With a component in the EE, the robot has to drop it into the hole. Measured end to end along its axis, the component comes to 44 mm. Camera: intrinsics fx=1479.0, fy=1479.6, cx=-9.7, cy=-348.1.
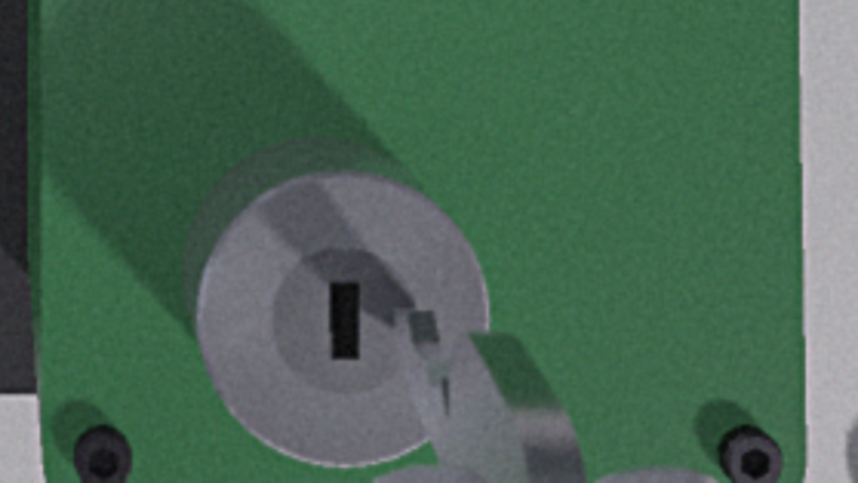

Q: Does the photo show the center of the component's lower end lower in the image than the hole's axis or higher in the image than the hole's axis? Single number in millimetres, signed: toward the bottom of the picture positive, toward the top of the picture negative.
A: -0.1
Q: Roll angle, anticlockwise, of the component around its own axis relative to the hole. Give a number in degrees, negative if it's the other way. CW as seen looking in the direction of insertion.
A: 0
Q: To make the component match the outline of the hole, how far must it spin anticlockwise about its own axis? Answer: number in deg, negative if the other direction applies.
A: 0
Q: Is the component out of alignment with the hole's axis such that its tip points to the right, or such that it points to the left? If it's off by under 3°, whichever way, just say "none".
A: Right
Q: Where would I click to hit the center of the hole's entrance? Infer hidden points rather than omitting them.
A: (344, 320)
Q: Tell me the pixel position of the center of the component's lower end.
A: (408, 320)
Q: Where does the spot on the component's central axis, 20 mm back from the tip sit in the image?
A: (463, 438)
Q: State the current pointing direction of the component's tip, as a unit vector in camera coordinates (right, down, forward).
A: [0.08, 0.03, 1.00]
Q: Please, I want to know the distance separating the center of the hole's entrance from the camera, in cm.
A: 14.0 cm
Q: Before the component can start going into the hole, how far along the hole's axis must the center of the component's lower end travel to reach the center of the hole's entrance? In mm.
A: 0.2 mm
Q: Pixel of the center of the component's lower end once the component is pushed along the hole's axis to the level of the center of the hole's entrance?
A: (407, 318)
